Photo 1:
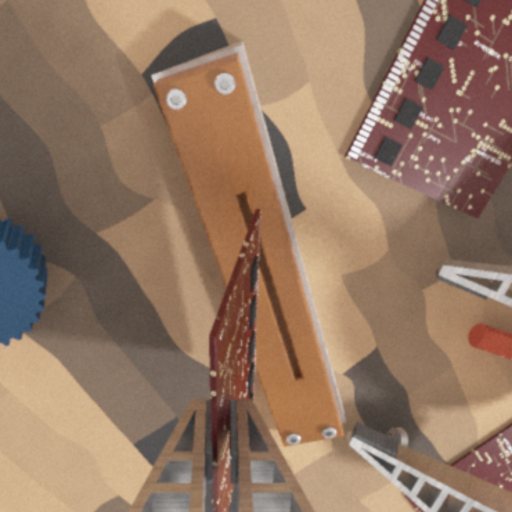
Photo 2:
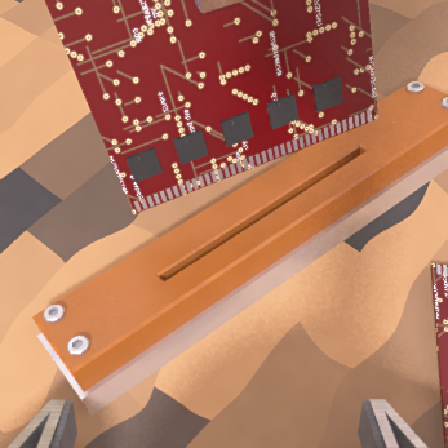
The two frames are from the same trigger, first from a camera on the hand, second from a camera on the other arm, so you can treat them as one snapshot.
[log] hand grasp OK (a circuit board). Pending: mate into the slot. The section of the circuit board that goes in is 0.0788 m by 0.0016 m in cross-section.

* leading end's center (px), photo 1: (254, 313)
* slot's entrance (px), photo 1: (272, 295)
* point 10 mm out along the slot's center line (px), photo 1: (272, 310)
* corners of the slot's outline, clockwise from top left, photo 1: (236, 196), (245, 194), (302, 377), (294, 379)
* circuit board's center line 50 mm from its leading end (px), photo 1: (226, 418)
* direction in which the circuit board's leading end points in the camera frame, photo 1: [0.20, -0.56, 0.80]
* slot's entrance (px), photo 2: (268, 208)
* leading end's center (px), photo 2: (256, 165)
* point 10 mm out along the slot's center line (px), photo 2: (265, 182)
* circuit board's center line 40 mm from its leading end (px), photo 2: (224, 29)
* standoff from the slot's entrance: 12 mm
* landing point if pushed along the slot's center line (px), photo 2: (261, 196)
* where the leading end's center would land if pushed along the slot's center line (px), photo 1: (255, 295)
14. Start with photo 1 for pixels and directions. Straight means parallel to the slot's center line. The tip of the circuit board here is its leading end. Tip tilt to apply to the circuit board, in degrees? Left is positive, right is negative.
+9°
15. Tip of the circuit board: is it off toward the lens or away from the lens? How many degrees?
Toward the lens, 2°
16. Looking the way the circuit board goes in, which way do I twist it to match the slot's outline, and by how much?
Counterclockwise, 18°
